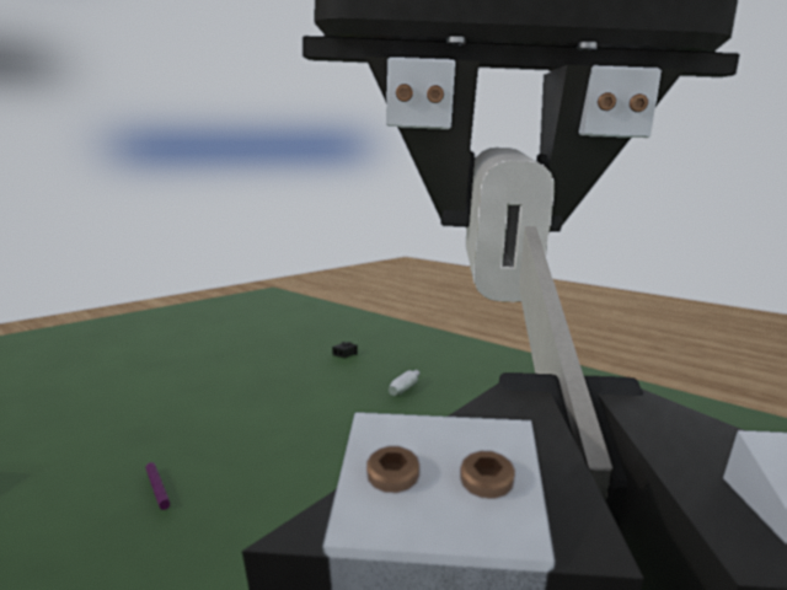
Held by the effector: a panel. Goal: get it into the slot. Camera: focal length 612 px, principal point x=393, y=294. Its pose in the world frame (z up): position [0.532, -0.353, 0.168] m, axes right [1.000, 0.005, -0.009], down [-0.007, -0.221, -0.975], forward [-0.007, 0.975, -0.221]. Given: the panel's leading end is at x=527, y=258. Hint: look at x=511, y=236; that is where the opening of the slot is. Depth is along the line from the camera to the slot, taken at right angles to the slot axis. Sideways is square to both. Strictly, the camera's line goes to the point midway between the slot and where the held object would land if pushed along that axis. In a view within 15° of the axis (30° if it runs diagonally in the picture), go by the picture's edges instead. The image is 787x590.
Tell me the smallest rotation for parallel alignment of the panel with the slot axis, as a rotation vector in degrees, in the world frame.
[-9, 0, 3]
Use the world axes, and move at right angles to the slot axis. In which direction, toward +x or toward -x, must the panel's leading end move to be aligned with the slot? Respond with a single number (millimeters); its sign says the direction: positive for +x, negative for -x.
-1.4
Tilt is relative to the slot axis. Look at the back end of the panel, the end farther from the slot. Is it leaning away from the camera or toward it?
Away
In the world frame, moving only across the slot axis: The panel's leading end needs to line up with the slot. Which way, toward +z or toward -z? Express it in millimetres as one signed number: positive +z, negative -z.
0.8
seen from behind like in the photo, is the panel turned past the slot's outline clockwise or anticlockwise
anticlockwise
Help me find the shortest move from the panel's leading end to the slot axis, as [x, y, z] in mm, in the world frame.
[-1.4, 0.0, 0.8]
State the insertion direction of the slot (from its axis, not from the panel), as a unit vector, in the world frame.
[0.05, 0.99, 0.10]
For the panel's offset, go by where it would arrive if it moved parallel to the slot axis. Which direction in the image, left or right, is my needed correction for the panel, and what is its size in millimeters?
Left, 0.8 mm
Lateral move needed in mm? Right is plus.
-0.8 mm
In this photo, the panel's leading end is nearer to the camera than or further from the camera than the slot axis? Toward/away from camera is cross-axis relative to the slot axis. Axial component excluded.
further
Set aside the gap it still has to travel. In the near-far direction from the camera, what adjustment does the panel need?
Move it nearer the camera.
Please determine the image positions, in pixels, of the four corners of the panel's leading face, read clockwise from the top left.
x=524, y=225, x=536, y=226, x=530, y=288, x=519, y=288
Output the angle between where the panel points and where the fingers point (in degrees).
0.0°
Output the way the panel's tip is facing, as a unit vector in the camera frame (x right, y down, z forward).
[0.09, -0.46, 0.88]
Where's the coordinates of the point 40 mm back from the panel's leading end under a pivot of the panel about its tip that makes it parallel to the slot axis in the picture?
x=564, y=320
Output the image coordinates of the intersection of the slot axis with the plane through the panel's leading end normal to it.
x=521, y=254
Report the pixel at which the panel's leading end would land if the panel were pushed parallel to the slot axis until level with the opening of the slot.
x=516, y=240
